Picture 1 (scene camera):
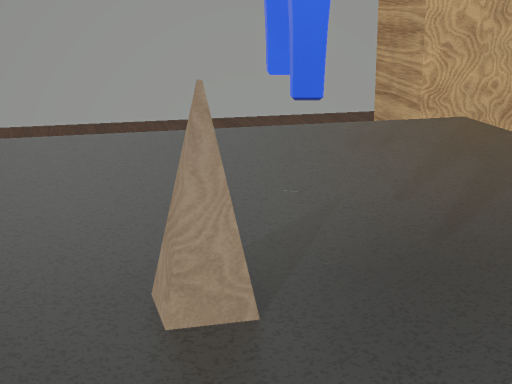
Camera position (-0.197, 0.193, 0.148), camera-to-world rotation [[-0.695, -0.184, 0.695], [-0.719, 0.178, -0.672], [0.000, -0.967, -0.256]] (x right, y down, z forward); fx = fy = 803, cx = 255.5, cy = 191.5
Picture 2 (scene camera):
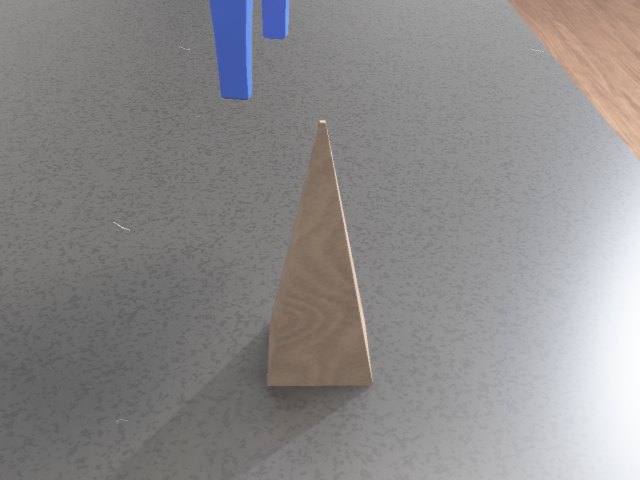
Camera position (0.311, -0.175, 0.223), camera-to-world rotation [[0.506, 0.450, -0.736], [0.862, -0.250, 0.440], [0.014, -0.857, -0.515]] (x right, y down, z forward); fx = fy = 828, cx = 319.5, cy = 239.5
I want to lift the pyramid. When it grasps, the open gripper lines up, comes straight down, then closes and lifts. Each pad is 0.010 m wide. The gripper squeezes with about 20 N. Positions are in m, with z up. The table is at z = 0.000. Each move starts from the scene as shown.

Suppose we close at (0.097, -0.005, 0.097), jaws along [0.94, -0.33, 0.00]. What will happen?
The fingers miss it, and close on air.

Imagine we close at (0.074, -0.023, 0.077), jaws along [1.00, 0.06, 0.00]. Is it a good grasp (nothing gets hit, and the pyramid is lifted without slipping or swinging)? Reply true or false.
false

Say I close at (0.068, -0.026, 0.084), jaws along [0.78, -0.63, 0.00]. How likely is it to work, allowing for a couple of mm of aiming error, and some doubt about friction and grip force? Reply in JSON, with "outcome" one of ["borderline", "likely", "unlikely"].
{"outcome": "likely"}

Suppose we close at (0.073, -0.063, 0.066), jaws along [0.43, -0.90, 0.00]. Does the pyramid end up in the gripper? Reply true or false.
false

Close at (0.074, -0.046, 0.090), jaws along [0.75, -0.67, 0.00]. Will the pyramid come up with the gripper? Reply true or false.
false

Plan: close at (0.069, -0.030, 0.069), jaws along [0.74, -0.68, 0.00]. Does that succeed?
Yes.
